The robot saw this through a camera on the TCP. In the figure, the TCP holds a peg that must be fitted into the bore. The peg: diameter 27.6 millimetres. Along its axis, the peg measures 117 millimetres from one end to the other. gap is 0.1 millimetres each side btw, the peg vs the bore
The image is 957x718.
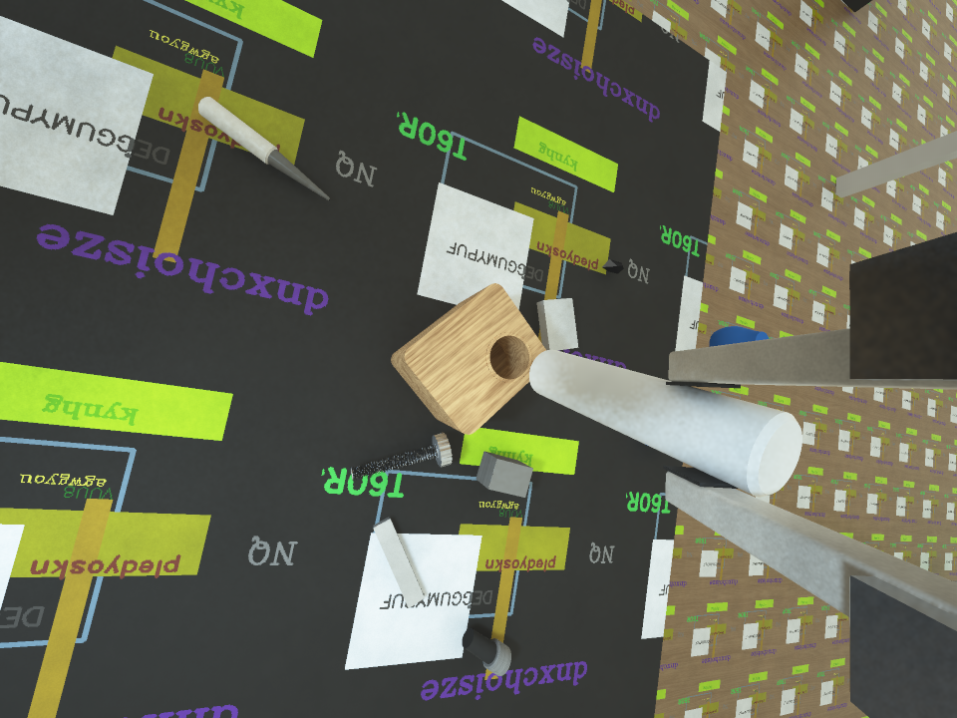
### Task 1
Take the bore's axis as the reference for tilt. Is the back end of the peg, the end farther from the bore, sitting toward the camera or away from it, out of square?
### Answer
Away from it
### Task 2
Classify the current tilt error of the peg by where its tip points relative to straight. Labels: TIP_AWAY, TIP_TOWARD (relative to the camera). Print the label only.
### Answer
TIP_TOWARD
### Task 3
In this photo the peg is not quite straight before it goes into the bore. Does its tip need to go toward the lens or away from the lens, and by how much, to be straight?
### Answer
Away from the lens, 5.2°
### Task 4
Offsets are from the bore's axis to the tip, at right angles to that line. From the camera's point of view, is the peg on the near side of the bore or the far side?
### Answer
The far side.
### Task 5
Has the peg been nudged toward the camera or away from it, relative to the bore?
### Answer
Away from it
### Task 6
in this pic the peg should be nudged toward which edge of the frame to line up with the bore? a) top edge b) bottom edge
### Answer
a
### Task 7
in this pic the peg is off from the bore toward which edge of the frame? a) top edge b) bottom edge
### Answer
b
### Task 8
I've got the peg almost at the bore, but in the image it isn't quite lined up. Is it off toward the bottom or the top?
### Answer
bottom
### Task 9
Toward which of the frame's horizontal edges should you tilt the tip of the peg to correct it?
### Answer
Toward the bottom edge
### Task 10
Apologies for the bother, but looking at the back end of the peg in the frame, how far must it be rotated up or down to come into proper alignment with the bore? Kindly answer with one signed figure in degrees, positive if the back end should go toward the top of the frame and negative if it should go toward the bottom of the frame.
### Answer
+12.9°
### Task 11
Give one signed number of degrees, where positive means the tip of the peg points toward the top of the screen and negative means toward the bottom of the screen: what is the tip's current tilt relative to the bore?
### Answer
12.9
